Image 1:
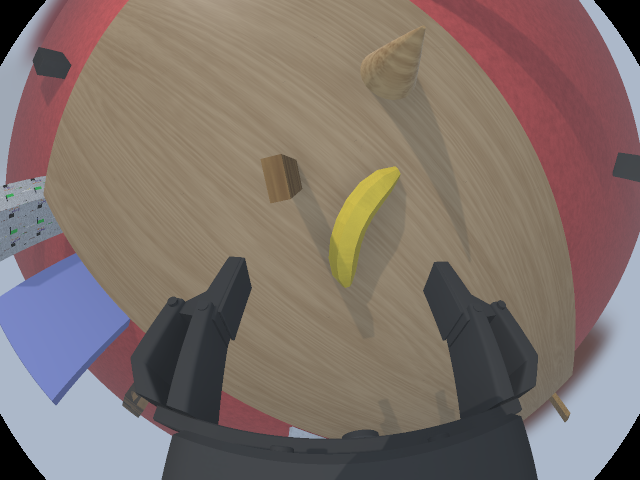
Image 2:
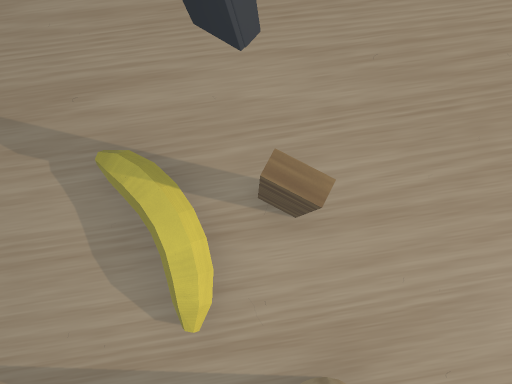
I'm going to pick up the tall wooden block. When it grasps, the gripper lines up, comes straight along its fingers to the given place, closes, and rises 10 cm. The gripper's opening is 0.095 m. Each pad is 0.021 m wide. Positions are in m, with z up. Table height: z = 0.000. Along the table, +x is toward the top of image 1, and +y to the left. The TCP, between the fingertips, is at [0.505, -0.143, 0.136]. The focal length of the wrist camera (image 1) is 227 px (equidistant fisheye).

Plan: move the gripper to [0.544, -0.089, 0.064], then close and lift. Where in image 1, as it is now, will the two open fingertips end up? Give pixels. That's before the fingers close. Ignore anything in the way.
[212, 188] and [327, 187]

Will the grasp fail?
No.
